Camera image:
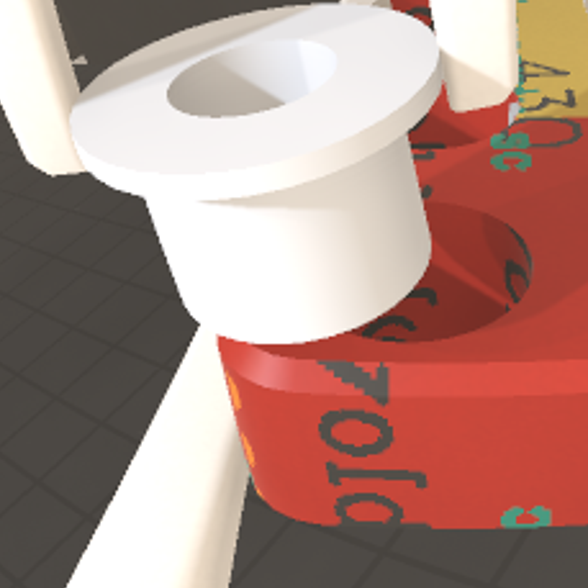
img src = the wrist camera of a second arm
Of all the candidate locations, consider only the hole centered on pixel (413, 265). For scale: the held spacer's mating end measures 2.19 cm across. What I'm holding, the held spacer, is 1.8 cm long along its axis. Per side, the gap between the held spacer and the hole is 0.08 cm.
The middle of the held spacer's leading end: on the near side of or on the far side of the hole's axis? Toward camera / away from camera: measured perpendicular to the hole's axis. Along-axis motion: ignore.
Near side
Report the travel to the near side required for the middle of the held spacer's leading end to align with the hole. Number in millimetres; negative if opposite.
-9.5
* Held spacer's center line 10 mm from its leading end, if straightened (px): (291, 162)
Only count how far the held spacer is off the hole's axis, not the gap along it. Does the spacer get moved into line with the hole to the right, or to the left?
right
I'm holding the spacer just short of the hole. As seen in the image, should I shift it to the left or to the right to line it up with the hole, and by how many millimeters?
To the right, 9.8 mm
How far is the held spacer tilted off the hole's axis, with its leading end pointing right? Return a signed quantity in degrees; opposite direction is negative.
+7.6
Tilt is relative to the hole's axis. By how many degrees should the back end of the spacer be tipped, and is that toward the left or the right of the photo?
7.6°, toward the right.
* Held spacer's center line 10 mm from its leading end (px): (275, 162)
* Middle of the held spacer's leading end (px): (304, 260)
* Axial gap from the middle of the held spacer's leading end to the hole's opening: 8.5 mm
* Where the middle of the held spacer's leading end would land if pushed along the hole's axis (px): (315, 334)
